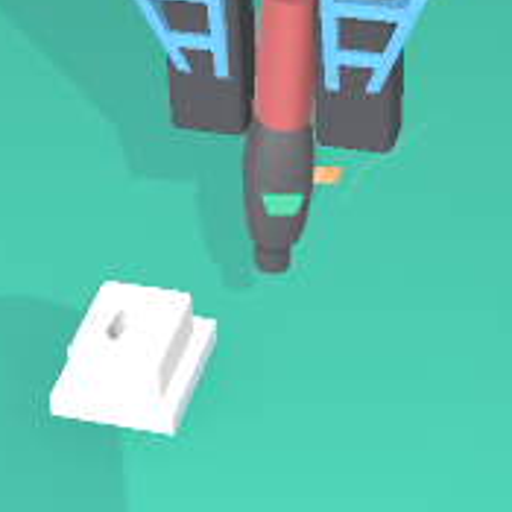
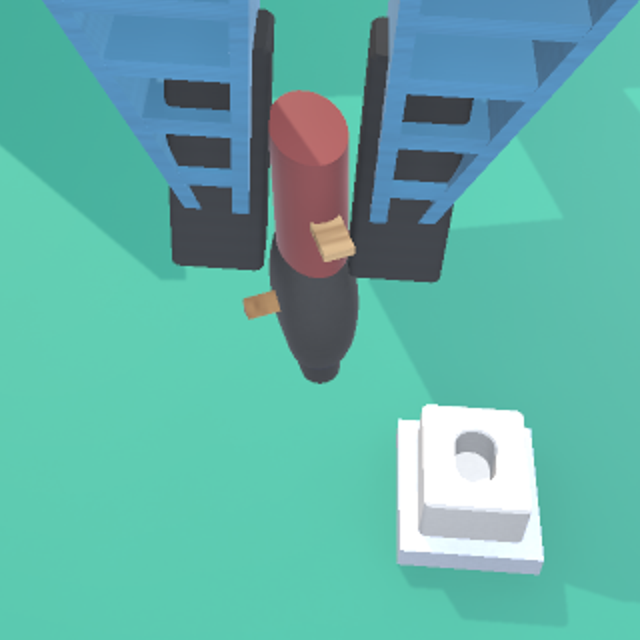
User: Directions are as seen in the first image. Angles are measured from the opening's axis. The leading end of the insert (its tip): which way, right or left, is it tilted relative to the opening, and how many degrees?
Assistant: Left, 6.3°
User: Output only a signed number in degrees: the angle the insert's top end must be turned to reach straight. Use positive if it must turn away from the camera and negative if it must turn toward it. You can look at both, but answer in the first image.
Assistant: -5.2
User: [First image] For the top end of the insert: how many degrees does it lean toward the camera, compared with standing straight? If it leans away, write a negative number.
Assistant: -5.2°
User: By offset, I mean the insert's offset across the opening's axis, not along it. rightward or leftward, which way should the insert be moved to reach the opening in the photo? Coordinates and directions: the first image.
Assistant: leftward
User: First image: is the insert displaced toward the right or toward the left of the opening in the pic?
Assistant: toward the right
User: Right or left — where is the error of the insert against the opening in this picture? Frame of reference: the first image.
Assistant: Right
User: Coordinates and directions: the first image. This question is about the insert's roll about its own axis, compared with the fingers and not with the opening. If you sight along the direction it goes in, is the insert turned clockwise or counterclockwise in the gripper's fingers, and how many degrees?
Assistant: Counterclockwise, 21.1 degrees
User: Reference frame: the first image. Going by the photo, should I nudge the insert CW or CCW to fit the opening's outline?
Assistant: Nudge it 20.8° CW.
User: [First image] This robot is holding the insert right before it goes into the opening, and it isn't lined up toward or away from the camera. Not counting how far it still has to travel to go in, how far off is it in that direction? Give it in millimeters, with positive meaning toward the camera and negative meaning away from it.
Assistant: +8.8 mm
